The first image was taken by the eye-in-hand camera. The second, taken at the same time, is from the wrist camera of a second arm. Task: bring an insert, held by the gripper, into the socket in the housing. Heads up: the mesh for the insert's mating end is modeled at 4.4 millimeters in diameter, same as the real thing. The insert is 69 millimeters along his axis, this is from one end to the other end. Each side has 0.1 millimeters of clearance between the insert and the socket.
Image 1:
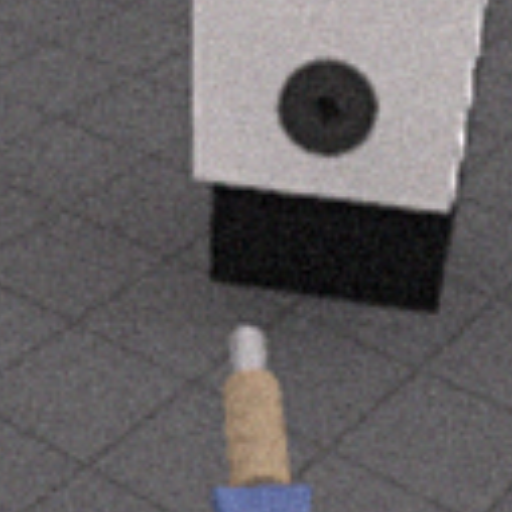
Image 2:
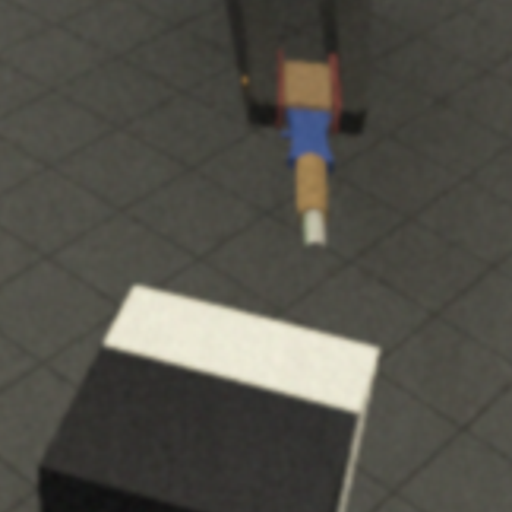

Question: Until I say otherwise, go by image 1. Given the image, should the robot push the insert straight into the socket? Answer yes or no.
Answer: No. Swing the insert's back end 14.5 degrees to the left and 5.1 degrees further from the camera, pivoting on its tip. Move the insert 2 mm nearer to the camera. Then guide it straight in.
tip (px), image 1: [246, 339]
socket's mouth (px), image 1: [326, 111]
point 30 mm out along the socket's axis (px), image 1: [290, 208]
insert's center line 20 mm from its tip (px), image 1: [256, 439]
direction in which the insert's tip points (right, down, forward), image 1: [-0.02, -0.66, 0.75]
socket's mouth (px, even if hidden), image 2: [241, 428]
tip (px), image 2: [314, 248]
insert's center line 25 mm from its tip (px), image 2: [311, 178]
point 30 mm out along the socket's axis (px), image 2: [282, 327]
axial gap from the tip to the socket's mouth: 59 mm
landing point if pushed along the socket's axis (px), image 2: [240, 436]
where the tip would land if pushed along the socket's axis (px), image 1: [325, 123]
